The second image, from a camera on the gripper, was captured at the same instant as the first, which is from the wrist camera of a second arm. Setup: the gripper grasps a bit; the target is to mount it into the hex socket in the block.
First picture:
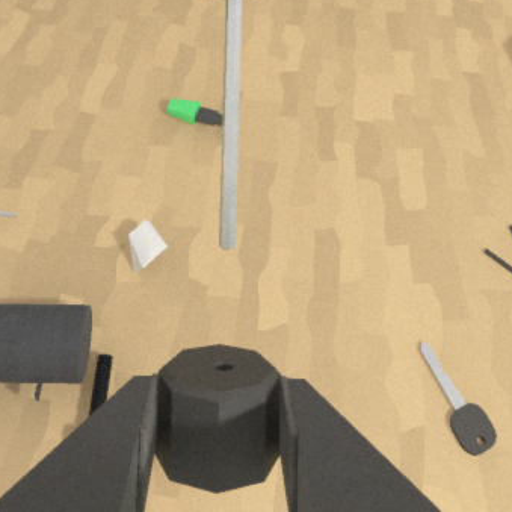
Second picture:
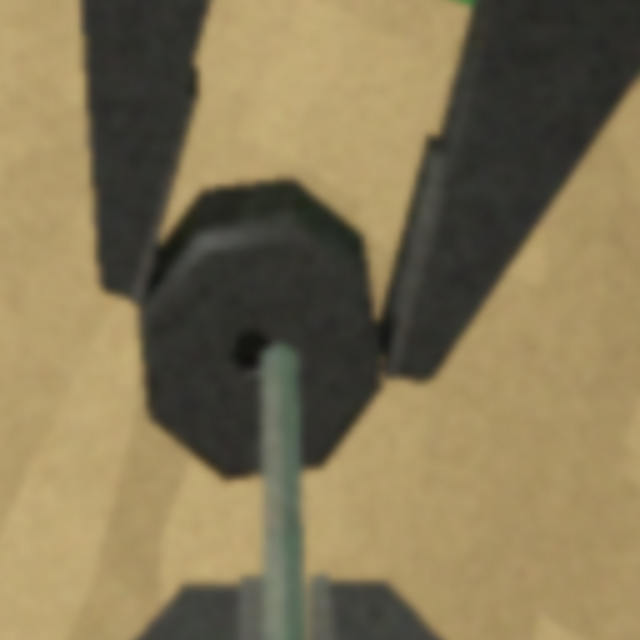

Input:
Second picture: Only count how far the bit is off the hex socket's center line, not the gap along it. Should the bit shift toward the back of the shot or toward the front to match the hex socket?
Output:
Toward the back
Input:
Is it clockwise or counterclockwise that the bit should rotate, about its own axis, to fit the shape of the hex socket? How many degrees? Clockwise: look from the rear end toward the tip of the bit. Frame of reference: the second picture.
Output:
Unclear from this view: somewhere between 40.0° clockwise and 8.0° clockwise. A closer look or another angle would help.
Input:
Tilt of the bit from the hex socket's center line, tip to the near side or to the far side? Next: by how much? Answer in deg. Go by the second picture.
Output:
0.0°
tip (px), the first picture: (227, 247)
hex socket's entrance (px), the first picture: (223, 366)
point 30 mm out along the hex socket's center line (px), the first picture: (228, 210)
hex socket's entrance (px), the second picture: (251, 353)
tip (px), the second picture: (279, 362)
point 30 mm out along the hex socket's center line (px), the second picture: (250, 494)
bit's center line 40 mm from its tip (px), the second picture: (284, 598)
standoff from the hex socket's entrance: 24.6 mm
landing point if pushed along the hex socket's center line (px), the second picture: (277, 262)
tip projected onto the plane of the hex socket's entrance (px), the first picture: (223, 386)
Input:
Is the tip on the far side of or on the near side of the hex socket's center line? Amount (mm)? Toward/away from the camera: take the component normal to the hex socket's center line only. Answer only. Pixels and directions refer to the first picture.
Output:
near side, 8.7 mm
